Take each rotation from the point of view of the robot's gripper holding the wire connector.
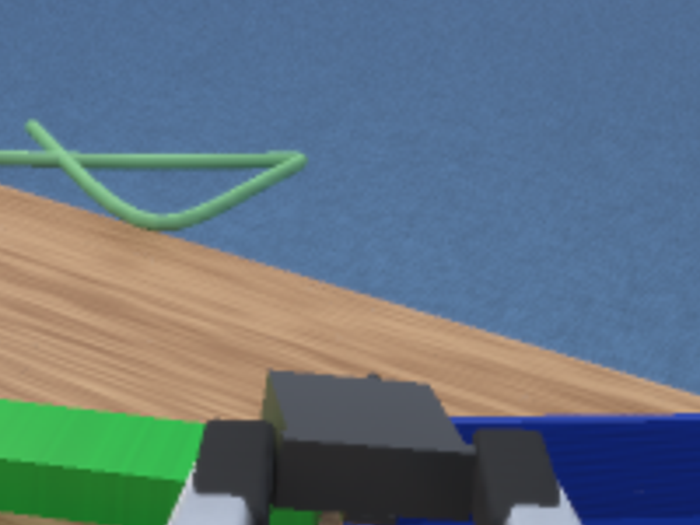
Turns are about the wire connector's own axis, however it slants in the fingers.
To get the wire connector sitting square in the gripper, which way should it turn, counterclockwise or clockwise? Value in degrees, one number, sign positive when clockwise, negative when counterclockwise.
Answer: -7
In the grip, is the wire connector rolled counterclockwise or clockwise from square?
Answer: clockwise
